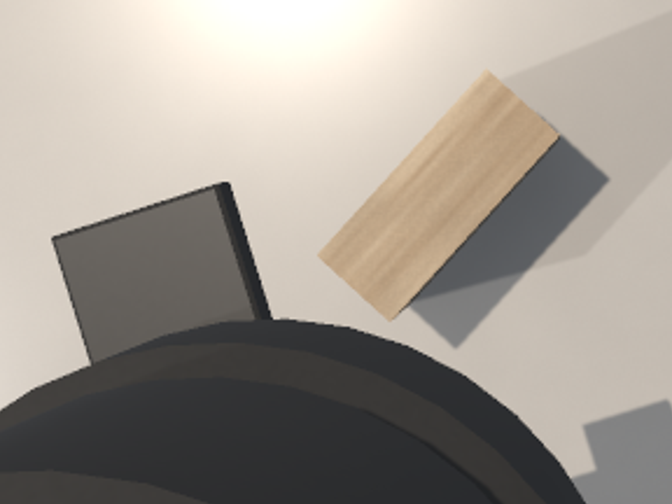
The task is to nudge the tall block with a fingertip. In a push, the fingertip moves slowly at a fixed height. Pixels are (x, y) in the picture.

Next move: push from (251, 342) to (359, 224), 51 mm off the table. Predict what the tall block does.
It slides, and turns clockwise by about 15° (seen from above).
